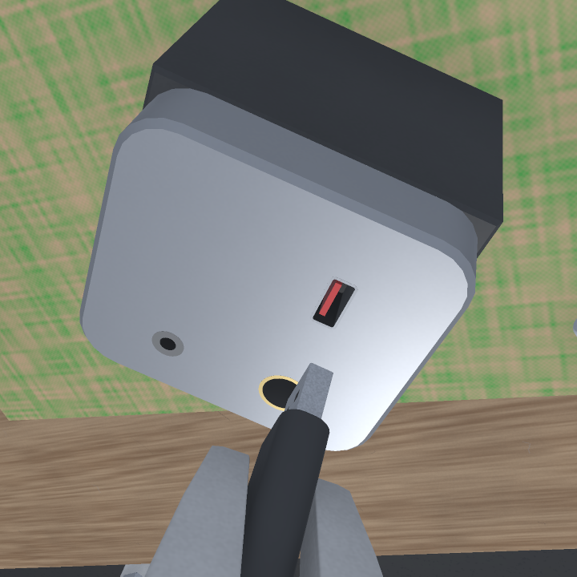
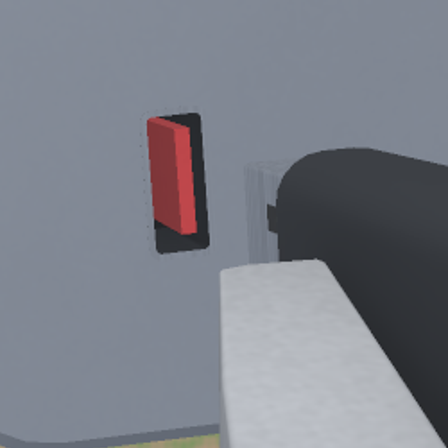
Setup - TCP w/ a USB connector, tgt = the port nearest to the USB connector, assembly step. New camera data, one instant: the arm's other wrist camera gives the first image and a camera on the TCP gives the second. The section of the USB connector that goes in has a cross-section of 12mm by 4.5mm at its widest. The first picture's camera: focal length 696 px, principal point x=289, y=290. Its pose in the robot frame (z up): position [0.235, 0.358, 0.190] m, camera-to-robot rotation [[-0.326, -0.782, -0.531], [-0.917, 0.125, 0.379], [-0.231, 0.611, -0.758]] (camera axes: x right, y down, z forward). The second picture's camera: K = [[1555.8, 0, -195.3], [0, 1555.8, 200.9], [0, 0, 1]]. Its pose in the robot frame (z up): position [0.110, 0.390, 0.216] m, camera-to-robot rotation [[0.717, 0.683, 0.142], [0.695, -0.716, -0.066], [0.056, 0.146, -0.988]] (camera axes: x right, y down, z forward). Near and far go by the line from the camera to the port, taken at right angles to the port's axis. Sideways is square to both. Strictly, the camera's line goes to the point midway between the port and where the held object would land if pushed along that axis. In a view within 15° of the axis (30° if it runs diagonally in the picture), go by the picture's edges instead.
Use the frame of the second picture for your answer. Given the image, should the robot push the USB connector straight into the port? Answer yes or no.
No. Shift the USB connector 0.07 cm toward the top of the picture. Then push it straight in.
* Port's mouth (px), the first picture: x=333, y=303
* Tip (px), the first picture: x=310, y=386
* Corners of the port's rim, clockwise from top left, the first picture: x=333, y=278, x=355, y=288, x=332, y=327, x=311, y=318
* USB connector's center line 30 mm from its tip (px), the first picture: x=266, y=532
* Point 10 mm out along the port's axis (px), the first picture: x=324, y=335
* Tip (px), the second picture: x=276, y=240
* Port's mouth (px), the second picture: x=178, y=183
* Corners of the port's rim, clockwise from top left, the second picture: x=145, y=118, x=200, y=111, x=210, y=248, x=156, y=254
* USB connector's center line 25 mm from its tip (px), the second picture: x=429, y=305
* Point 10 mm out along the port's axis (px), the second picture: x=213, y=199
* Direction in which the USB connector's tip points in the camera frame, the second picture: [-0.05, -0.13, 0.99]
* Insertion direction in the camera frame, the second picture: [-0.06, -0.15, 0.99]
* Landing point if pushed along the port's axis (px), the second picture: x=178, y=193
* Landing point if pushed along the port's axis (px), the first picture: x=334, y=301

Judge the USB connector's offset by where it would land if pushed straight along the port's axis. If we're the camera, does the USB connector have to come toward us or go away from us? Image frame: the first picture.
away from us

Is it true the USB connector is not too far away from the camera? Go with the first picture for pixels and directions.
Yes

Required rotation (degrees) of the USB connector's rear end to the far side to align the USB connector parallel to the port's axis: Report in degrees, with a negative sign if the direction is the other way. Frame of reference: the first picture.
-1

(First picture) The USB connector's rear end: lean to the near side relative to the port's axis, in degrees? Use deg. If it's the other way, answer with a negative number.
-1
